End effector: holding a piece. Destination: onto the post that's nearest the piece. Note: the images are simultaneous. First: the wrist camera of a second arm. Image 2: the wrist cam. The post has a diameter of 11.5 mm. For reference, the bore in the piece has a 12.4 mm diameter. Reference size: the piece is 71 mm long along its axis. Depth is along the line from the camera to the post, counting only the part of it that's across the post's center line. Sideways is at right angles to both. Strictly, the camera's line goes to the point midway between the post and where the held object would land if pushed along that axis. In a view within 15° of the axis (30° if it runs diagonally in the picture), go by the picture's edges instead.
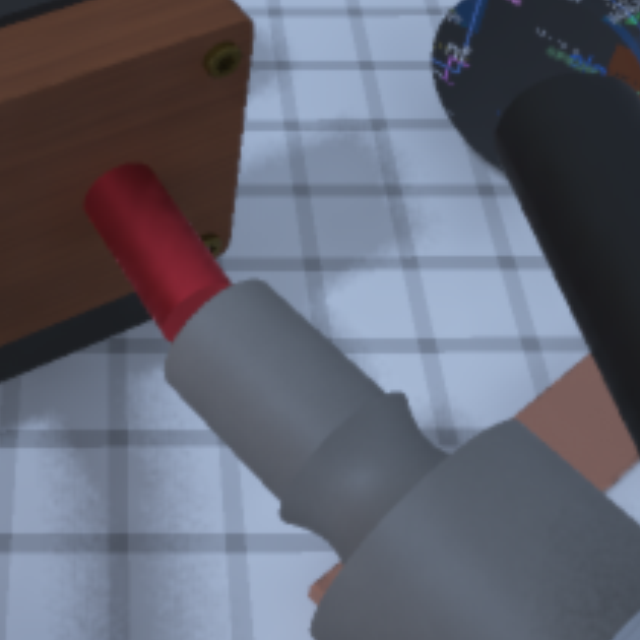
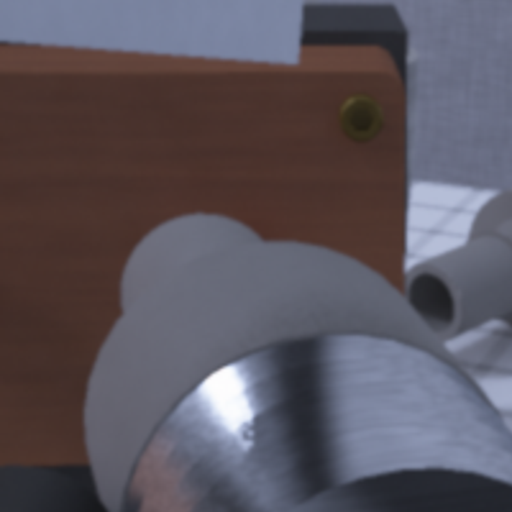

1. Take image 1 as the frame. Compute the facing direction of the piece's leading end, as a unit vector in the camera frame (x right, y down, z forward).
[-0.61, -0.58, 0.54]
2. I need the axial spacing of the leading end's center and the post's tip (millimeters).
9.8 mm
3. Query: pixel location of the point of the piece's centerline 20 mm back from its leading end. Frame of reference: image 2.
[241, 366]
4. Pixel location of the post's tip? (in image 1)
[200, 314]
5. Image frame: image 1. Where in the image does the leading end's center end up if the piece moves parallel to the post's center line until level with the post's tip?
[177, 274]
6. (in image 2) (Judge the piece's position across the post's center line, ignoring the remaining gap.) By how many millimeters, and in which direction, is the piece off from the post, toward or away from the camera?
10.7 mm toward the camera
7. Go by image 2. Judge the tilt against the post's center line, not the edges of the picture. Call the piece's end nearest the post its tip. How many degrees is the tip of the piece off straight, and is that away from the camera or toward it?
2°, away from the camera
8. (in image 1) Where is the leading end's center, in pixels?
[216, 332]
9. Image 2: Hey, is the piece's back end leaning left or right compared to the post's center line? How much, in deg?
right, 11 deg
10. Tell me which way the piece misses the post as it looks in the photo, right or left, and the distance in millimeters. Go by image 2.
Left, 4.8 millimeters
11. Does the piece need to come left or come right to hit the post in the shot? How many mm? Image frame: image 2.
Right, 4.8 mm
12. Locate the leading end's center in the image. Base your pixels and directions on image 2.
[202, 293]
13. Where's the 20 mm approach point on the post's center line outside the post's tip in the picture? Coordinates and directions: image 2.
[248, 431]
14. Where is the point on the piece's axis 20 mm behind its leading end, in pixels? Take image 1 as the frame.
[336, 449]
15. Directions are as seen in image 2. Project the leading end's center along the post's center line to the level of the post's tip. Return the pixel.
[203, 261]
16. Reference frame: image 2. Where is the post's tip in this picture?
[246, 353]
